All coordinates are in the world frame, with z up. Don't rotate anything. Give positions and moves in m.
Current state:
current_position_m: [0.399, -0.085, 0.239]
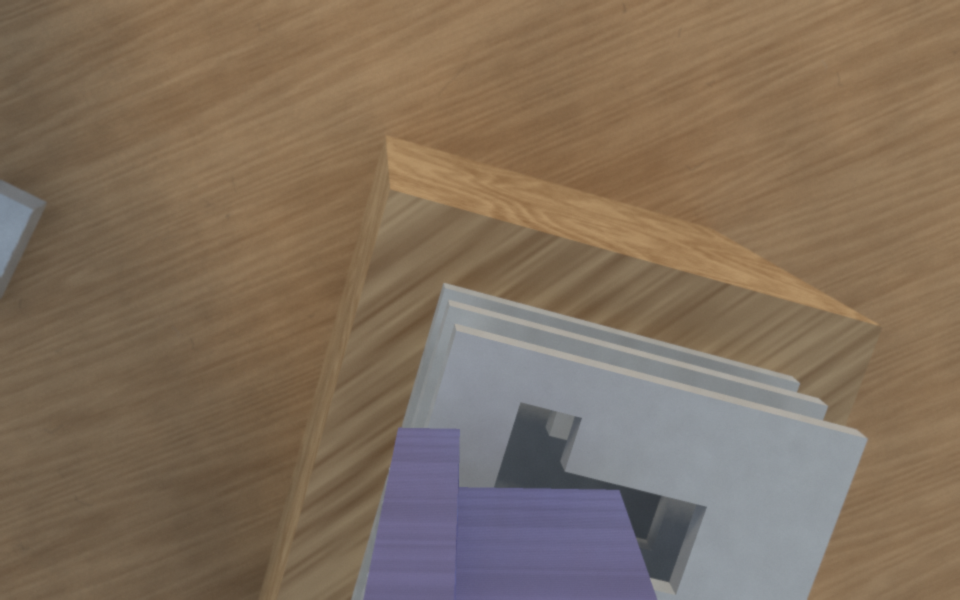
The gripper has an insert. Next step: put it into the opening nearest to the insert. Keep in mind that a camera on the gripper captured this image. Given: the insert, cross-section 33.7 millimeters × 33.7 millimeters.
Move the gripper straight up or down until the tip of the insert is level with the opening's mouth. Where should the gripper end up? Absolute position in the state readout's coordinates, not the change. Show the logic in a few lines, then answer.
Now at [0.399, -0.085, 0.239]
Move by [0.000, 0.000, -0.006]
x: 0.399 + 0.000 = 0.399
y: -0.085 + 0.000 = -0.085
z: 0.239 - 0.006 = 0.233
So: [0.399, -0.085, 0.233]
